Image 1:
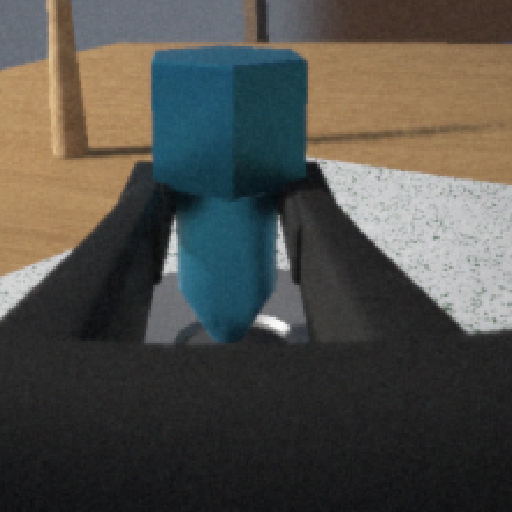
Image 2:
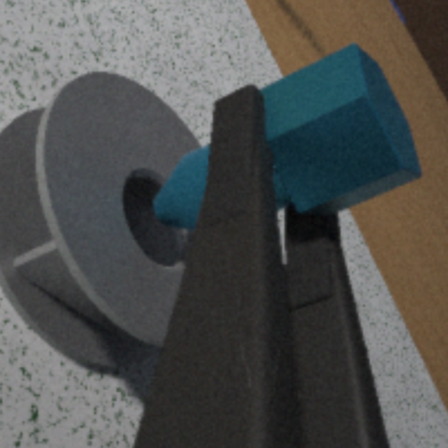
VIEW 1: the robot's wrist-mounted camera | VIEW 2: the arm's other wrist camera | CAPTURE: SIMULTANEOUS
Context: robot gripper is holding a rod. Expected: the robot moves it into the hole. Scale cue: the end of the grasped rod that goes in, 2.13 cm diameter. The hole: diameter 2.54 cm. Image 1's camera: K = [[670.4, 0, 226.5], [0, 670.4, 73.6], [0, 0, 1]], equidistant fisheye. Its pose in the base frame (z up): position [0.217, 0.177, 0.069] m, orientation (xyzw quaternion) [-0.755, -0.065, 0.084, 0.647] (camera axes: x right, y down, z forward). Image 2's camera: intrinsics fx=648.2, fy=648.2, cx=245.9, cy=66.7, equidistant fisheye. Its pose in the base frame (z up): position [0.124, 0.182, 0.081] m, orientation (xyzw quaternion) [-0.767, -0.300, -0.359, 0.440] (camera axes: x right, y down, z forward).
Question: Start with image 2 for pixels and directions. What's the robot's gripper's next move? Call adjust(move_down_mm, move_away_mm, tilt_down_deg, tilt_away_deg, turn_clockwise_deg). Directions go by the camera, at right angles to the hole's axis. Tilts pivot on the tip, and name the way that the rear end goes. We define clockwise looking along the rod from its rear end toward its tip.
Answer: adjust(1.3, 1.1, -2, -2, 0)
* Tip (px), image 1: [227, 333]
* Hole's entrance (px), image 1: [235, 342]
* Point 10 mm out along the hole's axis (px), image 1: [233, 304]
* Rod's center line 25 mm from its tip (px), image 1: [227, 232]
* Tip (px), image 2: [163, 211]
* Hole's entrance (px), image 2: [160, 218]
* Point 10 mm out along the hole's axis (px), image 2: [190, 204]
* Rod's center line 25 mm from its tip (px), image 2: [246, 175]
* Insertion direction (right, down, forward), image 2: [-0.81, 0.46, 0.36]
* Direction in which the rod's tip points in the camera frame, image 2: [-0.84, 0.43, 0.34]
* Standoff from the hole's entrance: 2.5 mm
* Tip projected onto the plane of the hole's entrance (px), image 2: [155, 214]
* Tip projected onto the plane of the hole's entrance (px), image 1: [227, 343]
